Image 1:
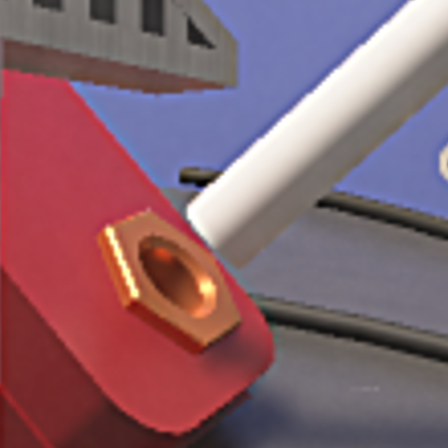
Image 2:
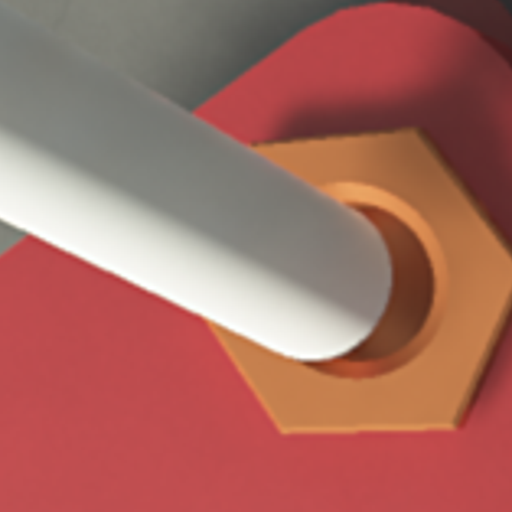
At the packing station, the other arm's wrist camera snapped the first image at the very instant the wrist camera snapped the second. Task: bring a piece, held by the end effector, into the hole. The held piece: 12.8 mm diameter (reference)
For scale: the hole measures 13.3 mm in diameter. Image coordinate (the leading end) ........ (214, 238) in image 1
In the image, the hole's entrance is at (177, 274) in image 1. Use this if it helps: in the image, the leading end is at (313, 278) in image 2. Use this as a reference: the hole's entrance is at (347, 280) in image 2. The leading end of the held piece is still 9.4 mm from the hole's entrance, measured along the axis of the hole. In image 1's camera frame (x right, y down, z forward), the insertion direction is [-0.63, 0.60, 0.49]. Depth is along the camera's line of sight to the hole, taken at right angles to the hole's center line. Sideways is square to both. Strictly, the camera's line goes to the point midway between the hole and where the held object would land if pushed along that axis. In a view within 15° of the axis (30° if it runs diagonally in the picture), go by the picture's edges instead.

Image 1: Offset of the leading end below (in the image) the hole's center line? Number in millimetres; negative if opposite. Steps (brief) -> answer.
Leading end at (214, 238), hole at (177, 274)
Gap along the axis ≈ 9.4 mm
Pushed straight in, it lands at (176, 274)
Its miss has a component of 0.5 px toward the top of the picture
Scale that way ≈ 6.26 px/mm
Offset = 0.5 / 6.26 = 0.1 mm
Answer: -0.1
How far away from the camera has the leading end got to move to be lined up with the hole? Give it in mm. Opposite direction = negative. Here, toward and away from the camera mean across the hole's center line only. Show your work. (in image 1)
Image 1: leading end at (214, 238), hole at (177, 274)
Image 2: leading end at (313, 278), hole at (347, 280)
Let g be the gap along the axis, d the offset away from image 1's camera, and s the offset downward in image 1
s ≈ -0.1 mm
In image 1 it looks 8.2 mm out along the axis: 0.87 g + 0.48 d = 8.2
In image 2 it looks 0.1 mm across the axis (down is positive): -0.69 d - 0.72 s = 0.1
Solving: g = 9.4 mm, d = 0.0 mm
Answer: 0.0
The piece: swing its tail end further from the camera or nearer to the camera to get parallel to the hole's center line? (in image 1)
Nearer
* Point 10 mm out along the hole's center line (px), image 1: (218, 235)
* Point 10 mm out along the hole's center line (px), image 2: (311, 277)
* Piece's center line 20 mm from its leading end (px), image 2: (189, 212)
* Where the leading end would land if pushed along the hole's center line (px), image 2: (347, 281)
